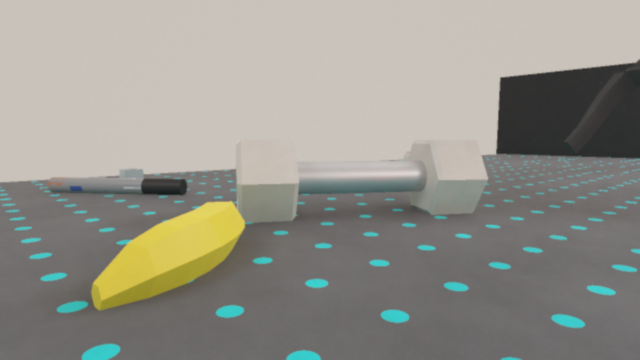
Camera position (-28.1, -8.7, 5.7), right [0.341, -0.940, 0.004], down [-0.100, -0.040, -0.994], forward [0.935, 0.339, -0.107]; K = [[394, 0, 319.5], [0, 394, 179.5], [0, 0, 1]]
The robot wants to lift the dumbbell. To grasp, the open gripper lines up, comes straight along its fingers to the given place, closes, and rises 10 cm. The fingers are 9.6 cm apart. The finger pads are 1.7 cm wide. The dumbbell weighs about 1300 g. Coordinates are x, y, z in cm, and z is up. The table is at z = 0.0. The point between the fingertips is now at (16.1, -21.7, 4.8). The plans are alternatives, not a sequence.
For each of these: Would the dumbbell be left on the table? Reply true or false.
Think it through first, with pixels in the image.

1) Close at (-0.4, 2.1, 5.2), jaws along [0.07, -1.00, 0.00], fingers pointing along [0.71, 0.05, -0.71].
Open fingertips: (252, 143) and (374, 144)
Their height above the table: 5.2 cm
Way in: clear.
The fingers overlap it by 1.3 cm from their tips.
They only catch its edge, so the first finger pushes it aside.
Answer: true

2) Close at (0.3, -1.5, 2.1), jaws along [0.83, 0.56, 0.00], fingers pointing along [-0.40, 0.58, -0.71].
Open fingertips: (339, 179) and (385, 195)
Their height above the table: 2.1 cm
Way in: clear.
The fingers overlap it by 3.4 cm from their tips.
Width at the pads: 2.4 cm
Once gripped, the pads press on it head-on.
Weight: about 1300 g
Center of mass: (358, 177)
The pads can hold that.
Answer: false

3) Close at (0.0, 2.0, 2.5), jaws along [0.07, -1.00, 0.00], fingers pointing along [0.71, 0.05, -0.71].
Open fingertips: (256, 178) and (375, 182)
Their height above the table: 2.5 cm
Way in: a finger hits the dumbbell at (236, 143).
Answer: true

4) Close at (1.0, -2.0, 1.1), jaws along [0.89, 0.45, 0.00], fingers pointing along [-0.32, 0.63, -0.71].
Open fingertips: (353, 190) and (384, 210)
Their height above the table: 1.1 cm
Way in: clear.
The fingers overlap it by 7.2 cm from their tips.
Width at the pads: 2.9 cm
Once gripped, the pads press on it about 25° from head-on.
Weight: about 1300 g
Center of mass: (358, 177)
The pads can hold that.
Answer: false

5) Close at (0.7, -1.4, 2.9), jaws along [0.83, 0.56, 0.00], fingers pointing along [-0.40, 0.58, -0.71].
Open fingertips: (340, 170) and (385, 182)
Their height above the table: 2.9 cm
Way in: clear.
The fingers overlap it by 2.3 cm from their tips.
Width at the pads: 2.4 cm
Once gripped, the pads press on it head-on.
Weight: about 1300 g
Center of mass: (358, 177)
The pads can hold that.
Answer: false
